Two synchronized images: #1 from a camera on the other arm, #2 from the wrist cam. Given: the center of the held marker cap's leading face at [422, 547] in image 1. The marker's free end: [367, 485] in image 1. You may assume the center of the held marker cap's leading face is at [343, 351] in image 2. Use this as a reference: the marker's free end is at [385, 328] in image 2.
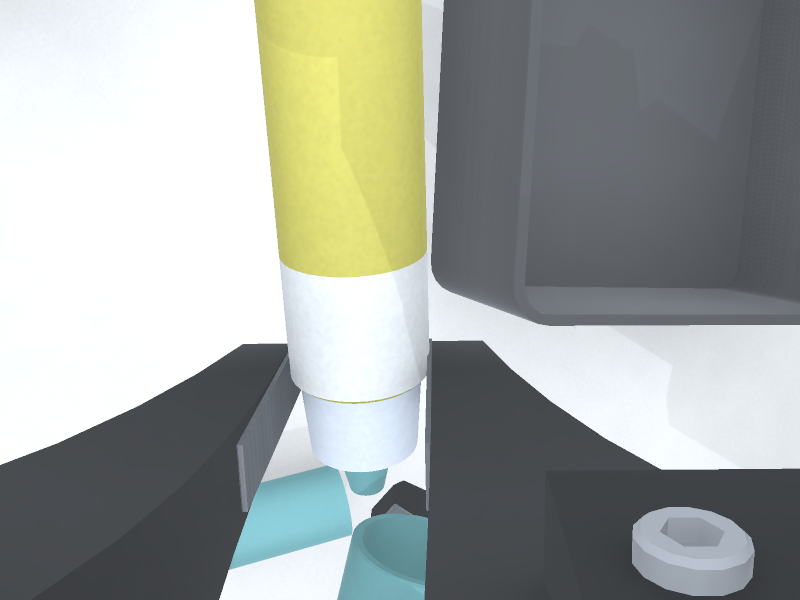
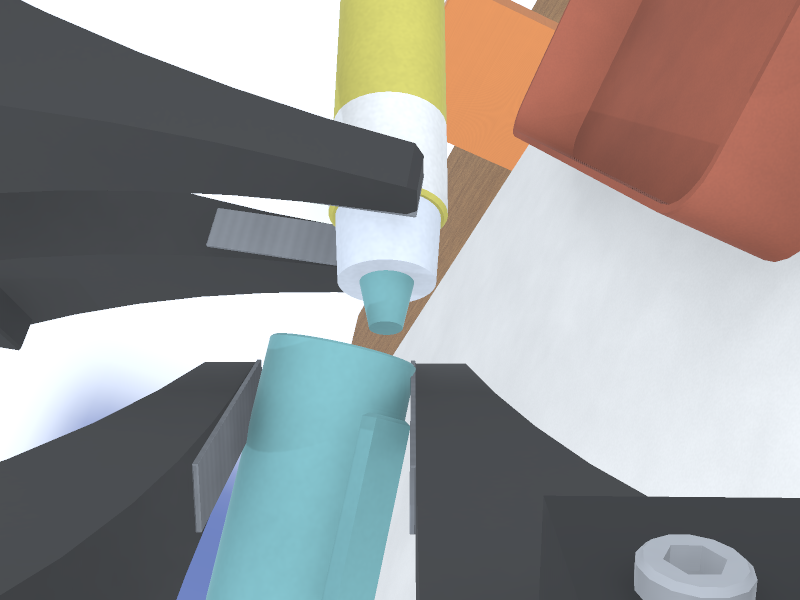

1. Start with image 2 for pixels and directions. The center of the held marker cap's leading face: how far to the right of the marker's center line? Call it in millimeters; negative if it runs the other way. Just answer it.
-5.6
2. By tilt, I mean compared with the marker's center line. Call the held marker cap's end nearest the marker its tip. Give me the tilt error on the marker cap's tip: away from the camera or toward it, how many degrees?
Toward the camera, 15°
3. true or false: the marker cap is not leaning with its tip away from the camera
true
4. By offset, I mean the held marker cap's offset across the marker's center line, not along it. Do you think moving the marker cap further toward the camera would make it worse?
Yes
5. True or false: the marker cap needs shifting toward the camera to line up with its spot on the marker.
False
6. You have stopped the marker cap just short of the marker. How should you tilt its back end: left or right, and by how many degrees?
Right, 11°
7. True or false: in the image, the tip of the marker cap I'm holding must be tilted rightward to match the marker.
False
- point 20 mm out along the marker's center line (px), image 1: [373, 596]
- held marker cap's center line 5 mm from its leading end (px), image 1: [413, 580]
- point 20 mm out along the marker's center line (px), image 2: [383, 467]
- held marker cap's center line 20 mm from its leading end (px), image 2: [308, 505]
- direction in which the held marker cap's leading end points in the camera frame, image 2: [0.21, -0.96, 0.18]
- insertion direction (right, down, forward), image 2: [0.01, -0.90, 0.43]
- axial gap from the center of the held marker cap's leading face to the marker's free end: 6.6 mm
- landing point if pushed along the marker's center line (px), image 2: [345, 305]
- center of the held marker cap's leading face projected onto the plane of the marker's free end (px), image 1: [420, 508]
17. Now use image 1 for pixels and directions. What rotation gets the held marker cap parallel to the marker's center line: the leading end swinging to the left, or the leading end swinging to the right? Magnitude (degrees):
15° left
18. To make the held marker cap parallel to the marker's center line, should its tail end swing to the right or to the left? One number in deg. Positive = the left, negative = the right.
-15
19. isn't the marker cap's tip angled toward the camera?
no
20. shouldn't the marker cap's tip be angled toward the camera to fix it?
yes
